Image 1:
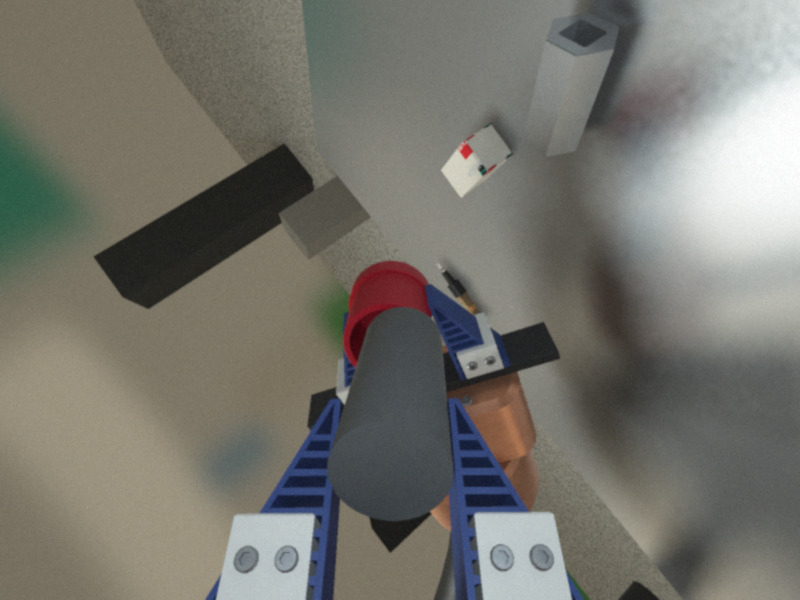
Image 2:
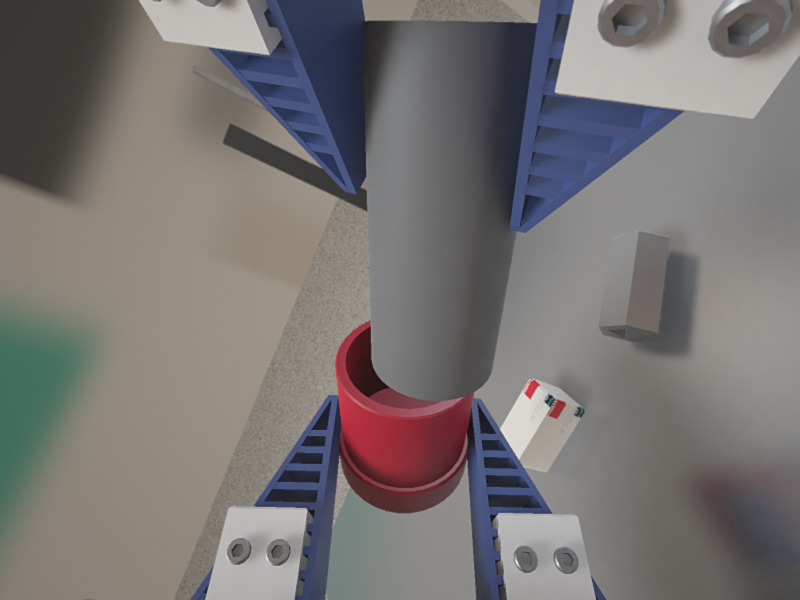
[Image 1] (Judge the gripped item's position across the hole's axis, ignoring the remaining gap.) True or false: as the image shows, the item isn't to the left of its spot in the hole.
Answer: True
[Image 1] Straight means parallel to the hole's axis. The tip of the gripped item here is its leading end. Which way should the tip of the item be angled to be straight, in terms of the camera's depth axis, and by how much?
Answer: Toward the camera, 5.1°
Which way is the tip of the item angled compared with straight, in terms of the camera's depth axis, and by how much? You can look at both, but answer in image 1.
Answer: Away from the camera, 5.1°
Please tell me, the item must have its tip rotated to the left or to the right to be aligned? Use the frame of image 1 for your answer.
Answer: To the left.
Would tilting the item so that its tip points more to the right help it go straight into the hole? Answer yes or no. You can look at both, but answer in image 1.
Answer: no
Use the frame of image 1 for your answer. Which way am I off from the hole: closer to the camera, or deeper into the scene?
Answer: Closer to the camera.
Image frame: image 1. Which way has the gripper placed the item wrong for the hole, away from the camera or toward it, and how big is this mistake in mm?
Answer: Toward the camera, 2 mm.
